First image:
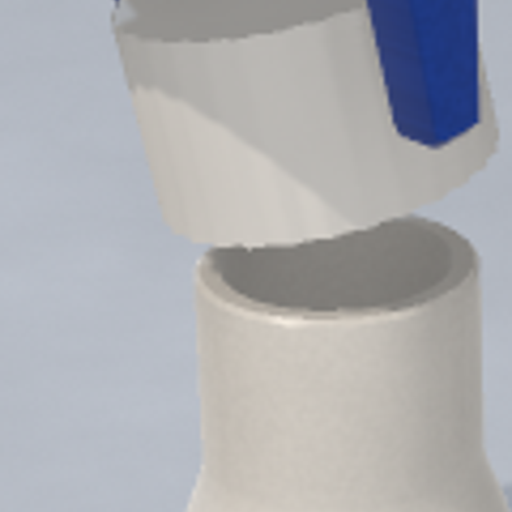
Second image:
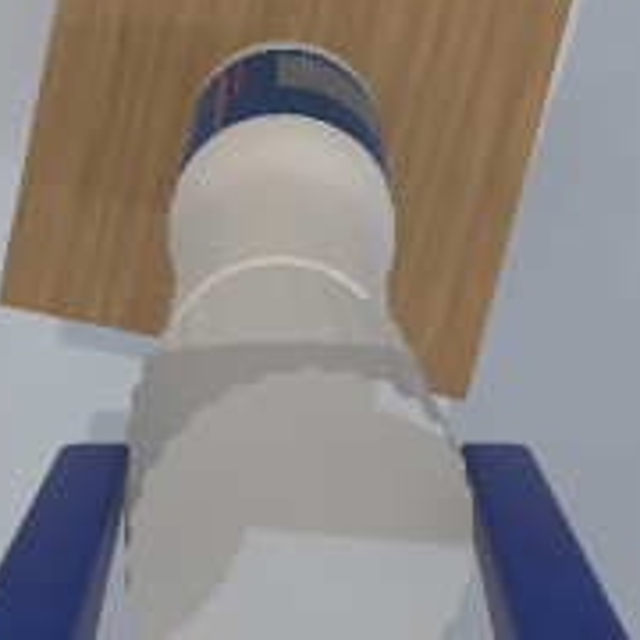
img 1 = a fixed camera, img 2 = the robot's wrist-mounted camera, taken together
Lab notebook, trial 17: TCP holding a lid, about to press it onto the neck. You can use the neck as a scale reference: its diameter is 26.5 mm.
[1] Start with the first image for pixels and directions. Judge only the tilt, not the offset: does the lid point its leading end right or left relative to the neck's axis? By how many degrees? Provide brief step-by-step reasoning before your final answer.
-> Leading end at [331, 172]
10 mm back along its center line: [307, 72]
If it were straight, that would be at [327, 70]
The difference has a component of 21.0 px left
At about 11.09 px/mm, that's 21.0 / 11.09 = 1.9 mm
Its back end leans asin(1.9 / 10) = 11° that way, so its leading end points right
So: right, 11 degrees
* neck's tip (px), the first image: [337, 261]
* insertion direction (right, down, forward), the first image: [0.00, 0.95, 0.30]
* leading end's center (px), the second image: [278, 420]
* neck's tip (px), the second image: [279, 367]
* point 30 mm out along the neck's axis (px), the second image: [274, 594]
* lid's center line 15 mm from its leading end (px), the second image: [297, 512]
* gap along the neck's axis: 8.9 mm
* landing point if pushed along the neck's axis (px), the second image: [279, 365]
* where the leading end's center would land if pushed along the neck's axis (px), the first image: [334, 262]
